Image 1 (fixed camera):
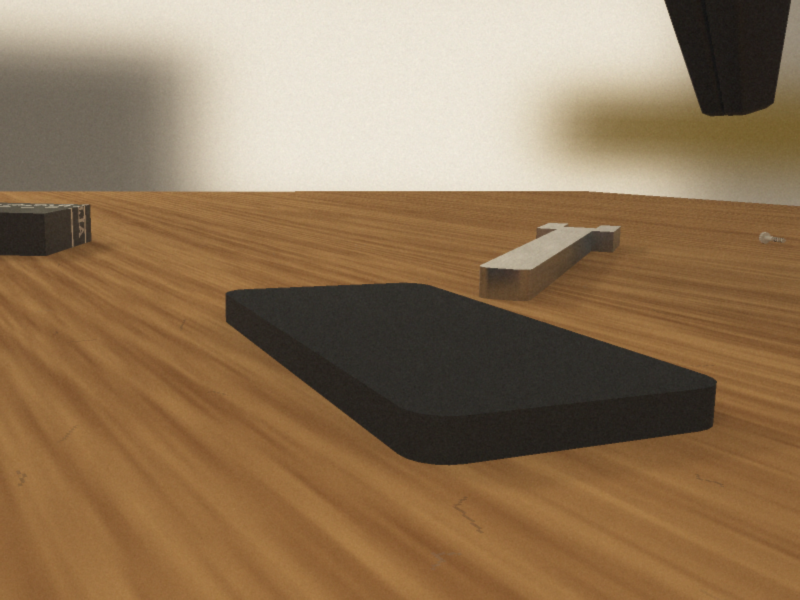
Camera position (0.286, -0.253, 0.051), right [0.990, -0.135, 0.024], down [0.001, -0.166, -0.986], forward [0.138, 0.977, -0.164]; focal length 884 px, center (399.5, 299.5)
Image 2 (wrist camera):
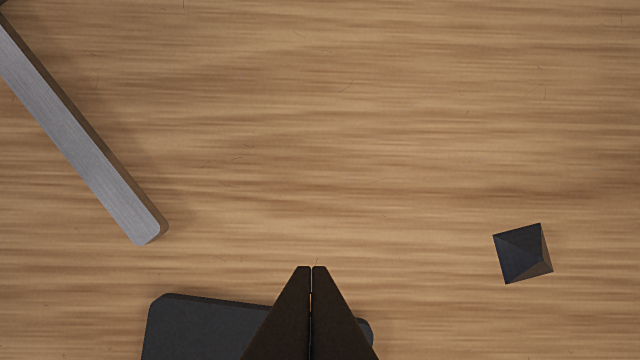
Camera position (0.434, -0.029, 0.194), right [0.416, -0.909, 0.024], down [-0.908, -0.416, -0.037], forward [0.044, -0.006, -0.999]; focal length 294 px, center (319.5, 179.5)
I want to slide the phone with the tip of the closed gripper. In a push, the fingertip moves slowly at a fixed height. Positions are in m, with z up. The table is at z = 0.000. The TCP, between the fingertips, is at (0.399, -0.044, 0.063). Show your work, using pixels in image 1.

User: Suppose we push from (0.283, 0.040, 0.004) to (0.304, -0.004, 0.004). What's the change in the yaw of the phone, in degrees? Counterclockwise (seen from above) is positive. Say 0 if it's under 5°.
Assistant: Center of mass: (419, 343)
Path: (265, 290) to (338, 315)
The line of the push goes through the center of mass.
That leaves almost no lever to turn it.
Answer: 0
